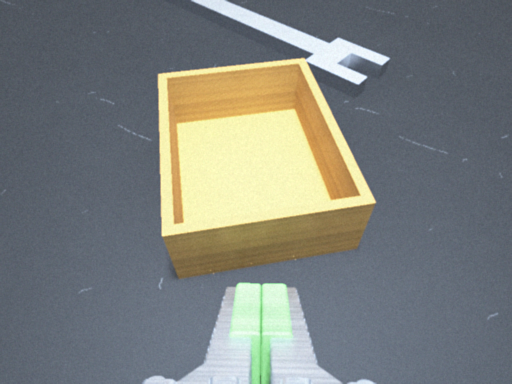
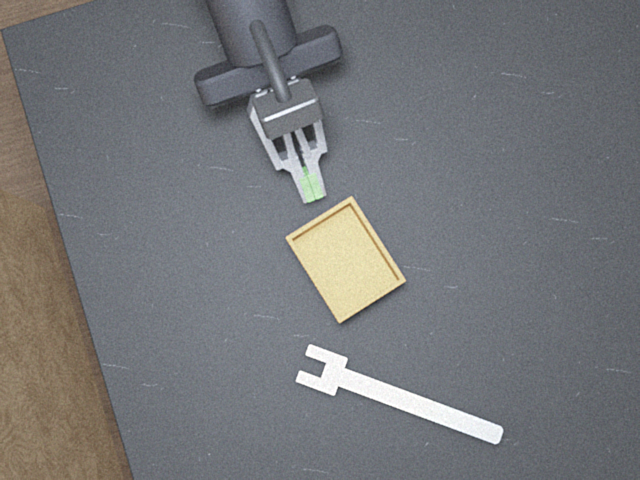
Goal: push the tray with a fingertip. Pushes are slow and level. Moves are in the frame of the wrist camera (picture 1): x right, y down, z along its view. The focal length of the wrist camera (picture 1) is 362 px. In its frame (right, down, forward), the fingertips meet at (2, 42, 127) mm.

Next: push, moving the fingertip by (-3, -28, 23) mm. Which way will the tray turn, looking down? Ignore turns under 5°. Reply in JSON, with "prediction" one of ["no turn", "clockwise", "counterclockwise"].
{"prediction": "no turn"}

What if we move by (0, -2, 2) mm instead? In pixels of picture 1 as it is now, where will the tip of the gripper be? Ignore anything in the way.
(261, 304)
